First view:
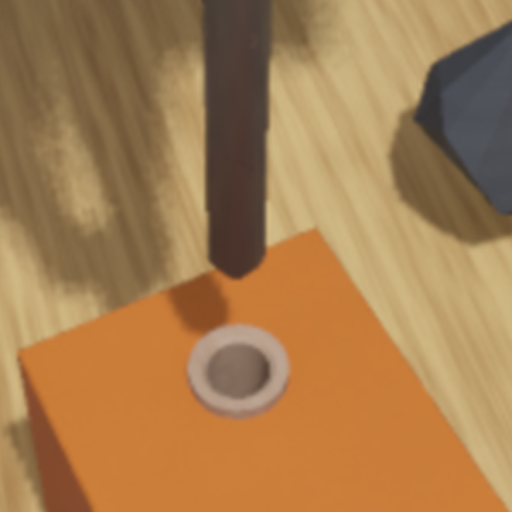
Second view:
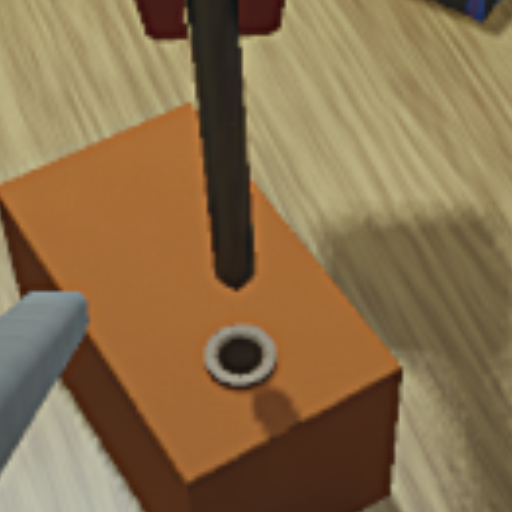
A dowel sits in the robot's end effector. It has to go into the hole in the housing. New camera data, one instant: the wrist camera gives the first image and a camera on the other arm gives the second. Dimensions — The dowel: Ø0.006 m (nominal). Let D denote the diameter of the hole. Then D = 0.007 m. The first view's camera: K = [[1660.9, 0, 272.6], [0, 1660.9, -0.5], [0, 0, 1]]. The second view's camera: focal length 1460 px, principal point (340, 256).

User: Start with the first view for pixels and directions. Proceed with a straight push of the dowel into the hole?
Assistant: Yes. It's lined up and straight, so slide it straight in.
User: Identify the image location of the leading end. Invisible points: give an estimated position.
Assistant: (235, 273)
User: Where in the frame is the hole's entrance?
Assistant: (238, 366)
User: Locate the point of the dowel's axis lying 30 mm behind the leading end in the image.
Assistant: (236, 71)
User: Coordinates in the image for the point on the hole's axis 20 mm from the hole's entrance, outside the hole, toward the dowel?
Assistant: (235, 255)
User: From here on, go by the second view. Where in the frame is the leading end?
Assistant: (236, 285)
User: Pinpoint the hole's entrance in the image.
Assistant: (240, 353)
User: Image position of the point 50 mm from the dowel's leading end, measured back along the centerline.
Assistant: (214, 28)
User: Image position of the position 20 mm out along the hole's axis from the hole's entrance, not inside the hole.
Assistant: (235, 274)
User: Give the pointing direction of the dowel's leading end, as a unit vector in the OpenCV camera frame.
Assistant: [0.00, 0.62, 0.78]
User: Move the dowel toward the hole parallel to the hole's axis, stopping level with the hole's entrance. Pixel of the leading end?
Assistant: (240, 353)
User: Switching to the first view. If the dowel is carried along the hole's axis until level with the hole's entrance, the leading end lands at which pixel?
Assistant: (238, 367)
